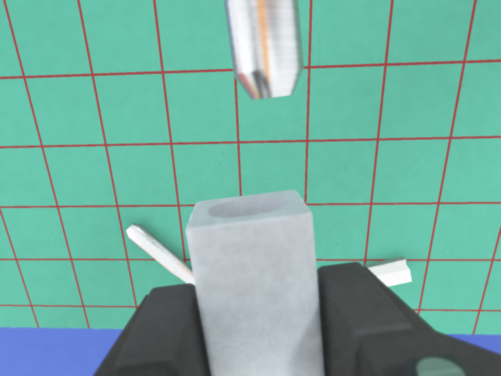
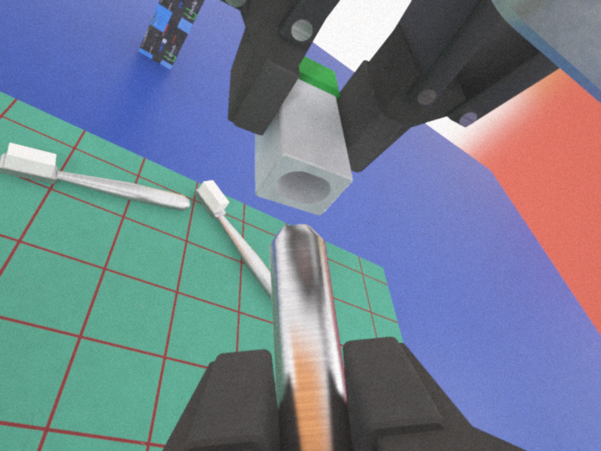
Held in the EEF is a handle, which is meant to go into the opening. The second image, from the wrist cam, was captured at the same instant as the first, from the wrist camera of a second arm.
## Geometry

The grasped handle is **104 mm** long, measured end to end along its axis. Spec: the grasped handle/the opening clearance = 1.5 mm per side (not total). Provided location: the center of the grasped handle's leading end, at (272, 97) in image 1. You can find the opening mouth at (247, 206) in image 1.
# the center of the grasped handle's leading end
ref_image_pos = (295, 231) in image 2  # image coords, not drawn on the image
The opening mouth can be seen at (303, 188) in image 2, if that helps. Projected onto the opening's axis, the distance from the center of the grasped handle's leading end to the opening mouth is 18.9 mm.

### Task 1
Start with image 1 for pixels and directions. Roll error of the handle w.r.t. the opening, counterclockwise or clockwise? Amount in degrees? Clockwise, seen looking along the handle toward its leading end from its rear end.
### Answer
Counterclockwise, 33°
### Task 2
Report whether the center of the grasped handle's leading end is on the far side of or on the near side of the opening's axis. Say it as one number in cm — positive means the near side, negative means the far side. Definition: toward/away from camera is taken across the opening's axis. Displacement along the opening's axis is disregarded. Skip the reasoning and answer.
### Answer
0.4
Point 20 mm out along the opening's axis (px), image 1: (233, 96)
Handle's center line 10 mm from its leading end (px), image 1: (265, 30)
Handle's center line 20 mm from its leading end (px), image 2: (303, 313)
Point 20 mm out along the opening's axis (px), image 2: (310, 250)
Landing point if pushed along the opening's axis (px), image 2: (290, 170)
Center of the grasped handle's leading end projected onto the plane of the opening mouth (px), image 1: (283, 208)
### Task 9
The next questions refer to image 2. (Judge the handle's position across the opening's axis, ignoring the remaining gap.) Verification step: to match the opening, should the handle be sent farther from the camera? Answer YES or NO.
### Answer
YES
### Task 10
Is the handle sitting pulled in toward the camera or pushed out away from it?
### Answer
Pulled in toward the camera, 7 mm.
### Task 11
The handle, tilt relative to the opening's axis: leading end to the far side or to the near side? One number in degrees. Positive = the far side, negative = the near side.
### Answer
-1
